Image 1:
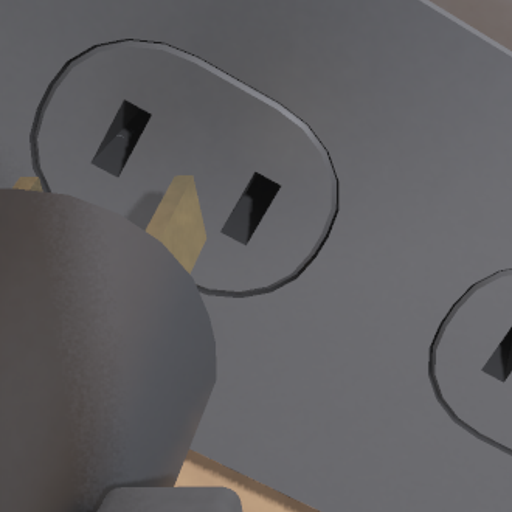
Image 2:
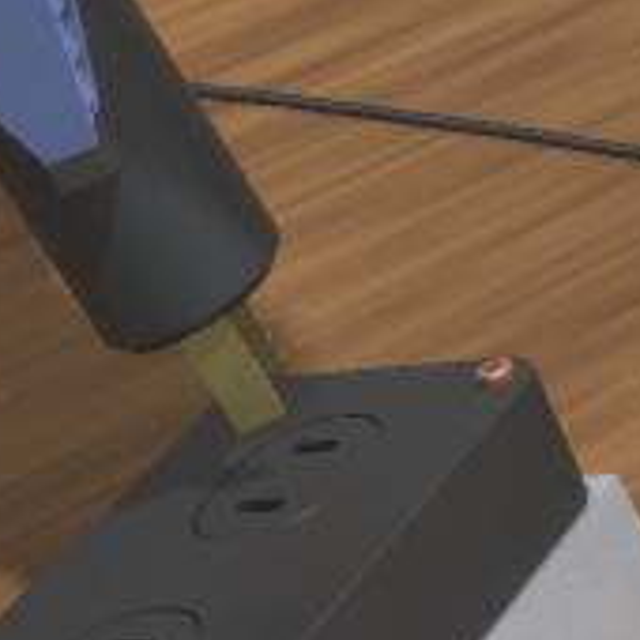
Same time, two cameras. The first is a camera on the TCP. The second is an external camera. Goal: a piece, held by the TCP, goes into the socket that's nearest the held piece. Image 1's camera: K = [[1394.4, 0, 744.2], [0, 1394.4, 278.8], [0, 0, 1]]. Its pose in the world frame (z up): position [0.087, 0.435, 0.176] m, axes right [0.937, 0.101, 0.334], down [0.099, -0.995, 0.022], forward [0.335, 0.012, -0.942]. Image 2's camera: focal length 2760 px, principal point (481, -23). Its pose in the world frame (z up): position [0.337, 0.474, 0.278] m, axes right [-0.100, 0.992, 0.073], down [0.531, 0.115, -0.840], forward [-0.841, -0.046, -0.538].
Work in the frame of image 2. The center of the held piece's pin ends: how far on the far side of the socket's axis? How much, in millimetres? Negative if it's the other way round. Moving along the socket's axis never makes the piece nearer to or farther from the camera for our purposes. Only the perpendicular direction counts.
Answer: 2.8

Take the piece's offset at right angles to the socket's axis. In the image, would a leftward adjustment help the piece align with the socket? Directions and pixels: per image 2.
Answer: Yes

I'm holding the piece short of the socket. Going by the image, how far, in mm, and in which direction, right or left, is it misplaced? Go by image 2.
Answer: 1.6 mm, right

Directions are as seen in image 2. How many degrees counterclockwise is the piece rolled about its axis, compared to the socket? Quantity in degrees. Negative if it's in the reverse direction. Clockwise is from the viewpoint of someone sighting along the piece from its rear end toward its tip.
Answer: 33

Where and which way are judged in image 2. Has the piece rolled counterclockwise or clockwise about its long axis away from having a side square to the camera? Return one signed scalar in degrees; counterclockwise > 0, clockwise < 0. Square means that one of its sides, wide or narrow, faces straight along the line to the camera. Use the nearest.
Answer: -16
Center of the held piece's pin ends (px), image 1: (116, 205)
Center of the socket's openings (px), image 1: (186, 174)
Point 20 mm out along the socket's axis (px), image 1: (111, 273)
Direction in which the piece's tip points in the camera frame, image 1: [-0.07, -0.56, 0.82]
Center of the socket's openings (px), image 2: (287, 476)
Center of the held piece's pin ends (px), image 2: (267, 402)
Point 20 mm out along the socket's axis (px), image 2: (223, 341)
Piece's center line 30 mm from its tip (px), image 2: (144, 209)
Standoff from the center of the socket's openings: 9.0 mm
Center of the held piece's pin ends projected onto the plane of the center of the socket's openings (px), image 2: (295, 462)
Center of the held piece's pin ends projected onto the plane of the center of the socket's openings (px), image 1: (150, 164)
